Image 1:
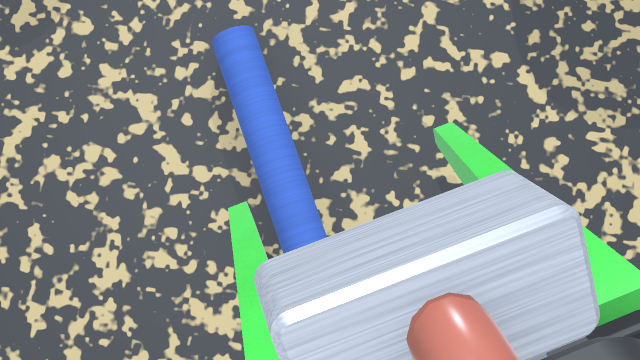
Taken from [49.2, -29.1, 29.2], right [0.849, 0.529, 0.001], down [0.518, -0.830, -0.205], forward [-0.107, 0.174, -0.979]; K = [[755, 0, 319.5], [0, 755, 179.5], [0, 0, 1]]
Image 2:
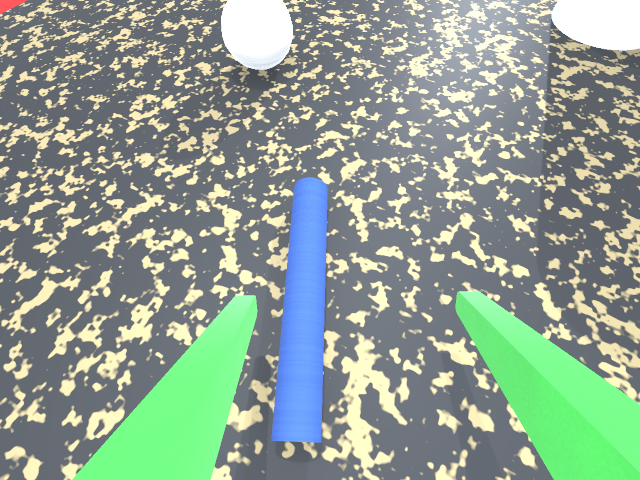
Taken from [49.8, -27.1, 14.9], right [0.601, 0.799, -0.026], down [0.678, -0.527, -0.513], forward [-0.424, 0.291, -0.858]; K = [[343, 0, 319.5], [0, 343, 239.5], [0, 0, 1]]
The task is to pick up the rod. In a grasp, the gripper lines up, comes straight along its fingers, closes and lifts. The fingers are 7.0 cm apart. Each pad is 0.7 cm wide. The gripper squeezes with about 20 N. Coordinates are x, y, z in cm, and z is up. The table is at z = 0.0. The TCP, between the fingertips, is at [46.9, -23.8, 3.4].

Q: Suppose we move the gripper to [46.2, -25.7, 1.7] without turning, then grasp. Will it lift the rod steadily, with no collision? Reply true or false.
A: false
